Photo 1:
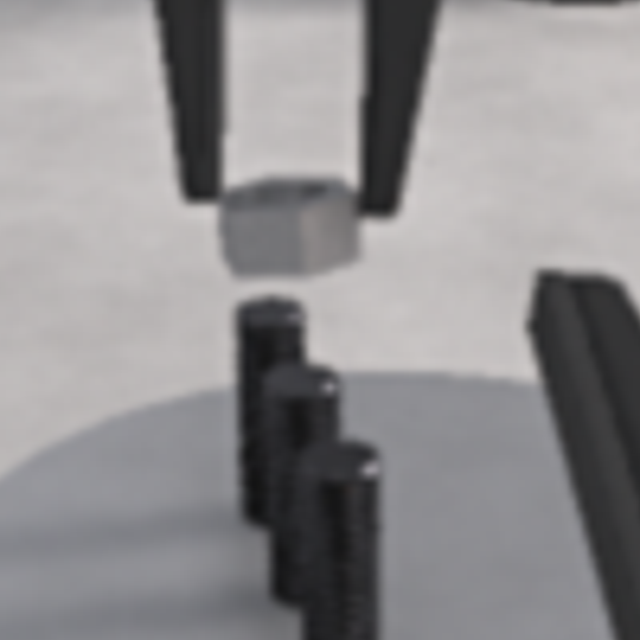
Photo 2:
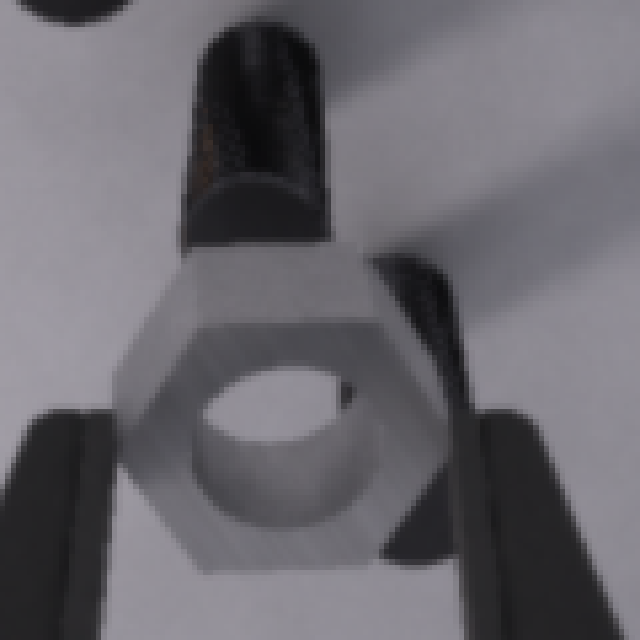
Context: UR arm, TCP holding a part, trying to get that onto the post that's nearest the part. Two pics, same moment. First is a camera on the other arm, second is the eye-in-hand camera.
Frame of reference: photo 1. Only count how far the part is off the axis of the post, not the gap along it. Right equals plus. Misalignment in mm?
-1.3 mm
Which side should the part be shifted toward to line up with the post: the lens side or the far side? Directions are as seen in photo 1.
the lens side
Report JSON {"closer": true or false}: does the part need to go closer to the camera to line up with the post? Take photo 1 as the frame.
{"closer": true}
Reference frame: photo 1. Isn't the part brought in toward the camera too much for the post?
No
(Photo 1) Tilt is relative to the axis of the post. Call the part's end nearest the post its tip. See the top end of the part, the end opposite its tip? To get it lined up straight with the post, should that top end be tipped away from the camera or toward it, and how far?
Toward the camera, 6 degrees.
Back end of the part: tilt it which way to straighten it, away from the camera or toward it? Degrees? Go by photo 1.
Toward the camera, 6°
